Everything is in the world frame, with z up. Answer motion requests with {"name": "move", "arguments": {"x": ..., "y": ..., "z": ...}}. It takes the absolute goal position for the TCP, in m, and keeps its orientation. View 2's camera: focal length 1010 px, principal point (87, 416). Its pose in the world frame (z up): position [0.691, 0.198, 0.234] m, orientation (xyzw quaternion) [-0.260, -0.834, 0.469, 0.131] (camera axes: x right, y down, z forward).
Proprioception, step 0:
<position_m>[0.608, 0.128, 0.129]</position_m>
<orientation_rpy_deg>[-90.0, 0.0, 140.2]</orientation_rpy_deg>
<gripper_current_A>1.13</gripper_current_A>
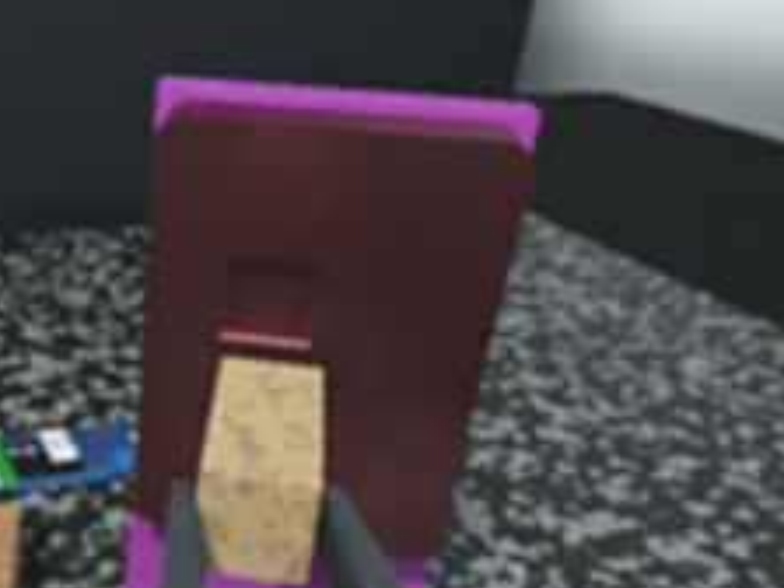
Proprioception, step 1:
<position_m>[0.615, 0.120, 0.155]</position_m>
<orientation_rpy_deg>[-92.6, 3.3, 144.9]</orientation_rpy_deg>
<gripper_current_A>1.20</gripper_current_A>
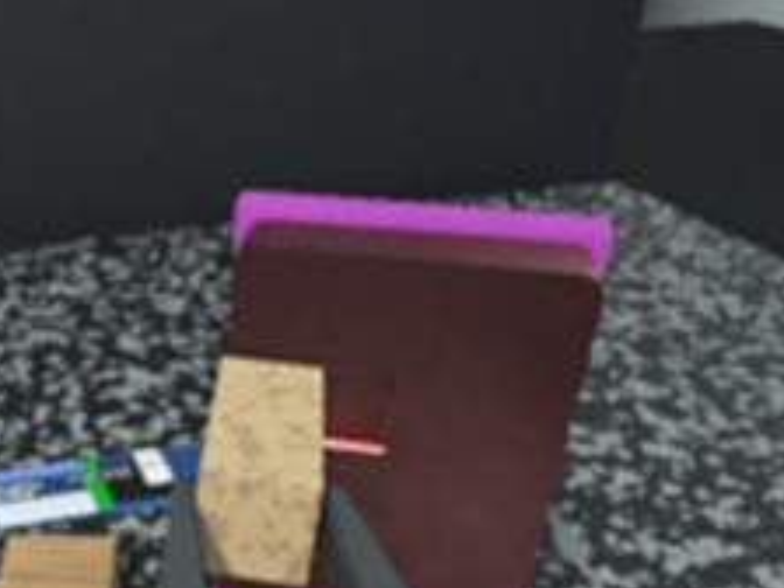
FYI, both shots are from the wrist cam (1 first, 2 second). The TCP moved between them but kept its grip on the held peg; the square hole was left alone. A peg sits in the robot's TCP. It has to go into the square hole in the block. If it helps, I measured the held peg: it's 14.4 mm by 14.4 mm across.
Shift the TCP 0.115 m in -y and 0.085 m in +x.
{"name": "move", "arguments": {"x": 0.700, "y": 0.005, "z": 0.155}}
